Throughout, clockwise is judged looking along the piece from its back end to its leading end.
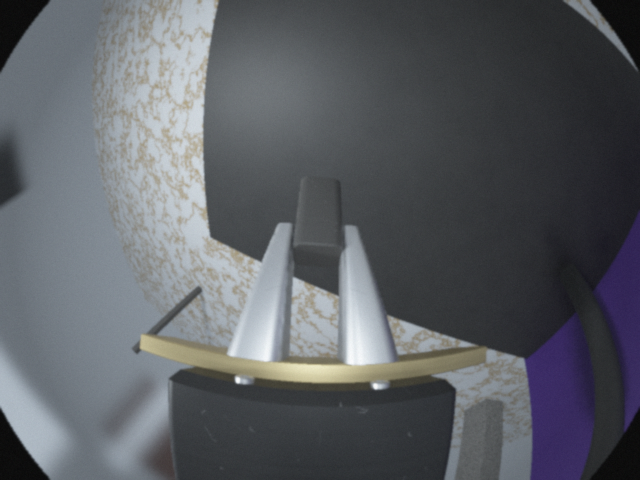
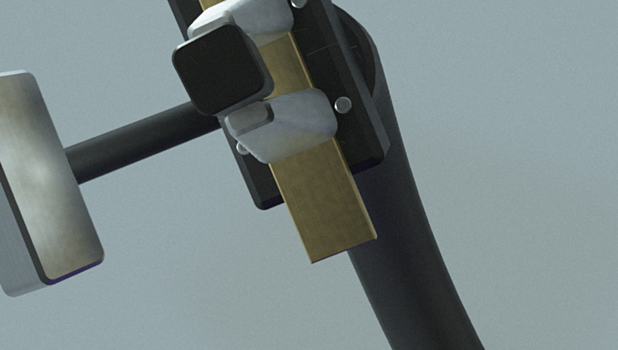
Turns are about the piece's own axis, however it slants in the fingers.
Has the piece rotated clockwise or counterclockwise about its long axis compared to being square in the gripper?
clockwise

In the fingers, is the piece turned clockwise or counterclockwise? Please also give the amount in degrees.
clockwise, 4°

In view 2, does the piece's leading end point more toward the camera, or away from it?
toward
